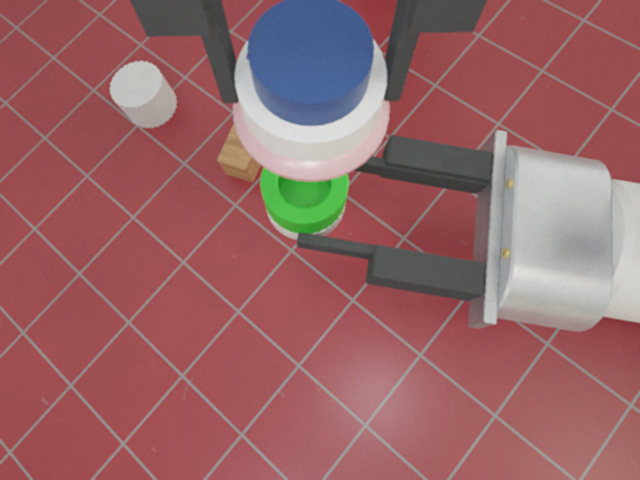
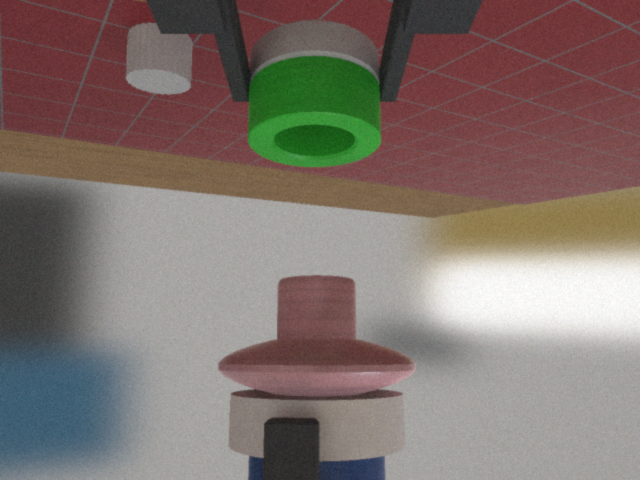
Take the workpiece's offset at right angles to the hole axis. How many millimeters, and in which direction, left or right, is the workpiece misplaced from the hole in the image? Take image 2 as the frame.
0.6 mm, right

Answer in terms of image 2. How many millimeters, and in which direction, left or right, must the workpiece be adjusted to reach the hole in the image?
0.6 mm, left

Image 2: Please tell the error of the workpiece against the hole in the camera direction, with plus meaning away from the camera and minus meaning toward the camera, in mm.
-3.6 mm
